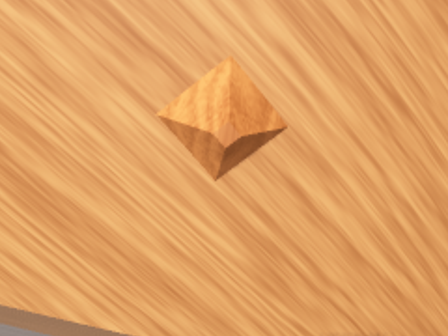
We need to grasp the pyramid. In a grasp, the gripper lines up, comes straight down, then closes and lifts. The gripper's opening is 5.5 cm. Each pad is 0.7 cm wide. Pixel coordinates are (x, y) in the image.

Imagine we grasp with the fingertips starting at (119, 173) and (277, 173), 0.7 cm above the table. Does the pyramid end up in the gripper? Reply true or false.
false
